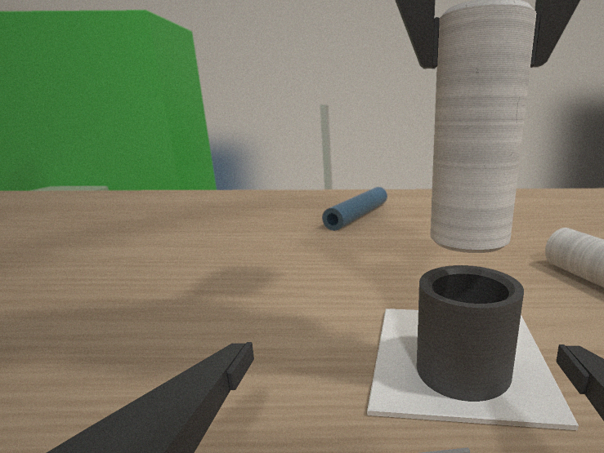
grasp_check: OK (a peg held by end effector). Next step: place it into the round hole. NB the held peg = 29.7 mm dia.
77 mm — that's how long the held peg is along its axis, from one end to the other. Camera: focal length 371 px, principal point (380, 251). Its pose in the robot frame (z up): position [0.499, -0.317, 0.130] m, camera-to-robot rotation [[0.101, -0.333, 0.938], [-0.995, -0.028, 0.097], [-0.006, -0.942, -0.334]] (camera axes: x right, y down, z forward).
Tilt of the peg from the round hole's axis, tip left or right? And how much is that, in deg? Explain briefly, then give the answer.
Tip at (469, 241)
50 mm back along its center line: (479, 101)
If it were straight, that would be at (480, 101)
The difference has a component of 0.3 px left
At about 3.05 px/mm, that's 0.3 / 3.05 = 0.1 mm
Its rear end leans asin(0.1 / 50) = 0° that way
So: 0°
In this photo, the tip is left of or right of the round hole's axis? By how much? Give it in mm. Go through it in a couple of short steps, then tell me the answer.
Tip at (469, 241), round hole at (470, 283)
Gap along the axis ≈ 18.2 mm
Pushed straight in, it lands at (465, 285)
Its miss has a component of 4.4 px left
Scale that way ≈ 2.56 px/mm
Offset = 4.4 / 2.56 = 1.7 mm
So: 1.7 mm left
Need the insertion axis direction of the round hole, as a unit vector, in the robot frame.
[0.00, 0.00, -1.00]
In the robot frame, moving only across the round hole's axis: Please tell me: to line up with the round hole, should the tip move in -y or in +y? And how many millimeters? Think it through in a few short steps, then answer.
Move right ≈ 1.7 mm, along [-0.15, -0.99, 0.00]
Move away from the camera ≈ 1.8 mm, along [0.99, -0.15, 0.00]
y: 1.7 × -0.99 + 1.8 × -0.15 = -2.0 mm
So: 2.0 mm -y
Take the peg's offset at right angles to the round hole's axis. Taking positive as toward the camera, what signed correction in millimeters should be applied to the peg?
-1.8 mm
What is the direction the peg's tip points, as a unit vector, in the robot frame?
[0.00, 0.00, -1.00]
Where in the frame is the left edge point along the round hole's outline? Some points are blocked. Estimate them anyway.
(432, 280)
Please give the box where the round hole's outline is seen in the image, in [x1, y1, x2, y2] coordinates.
[432, 269, 509, 301]
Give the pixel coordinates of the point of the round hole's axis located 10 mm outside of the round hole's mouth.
(472, 260)
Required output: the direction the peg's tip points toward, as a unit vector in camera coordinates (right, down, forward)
[0.01, 0.94, 0.33]
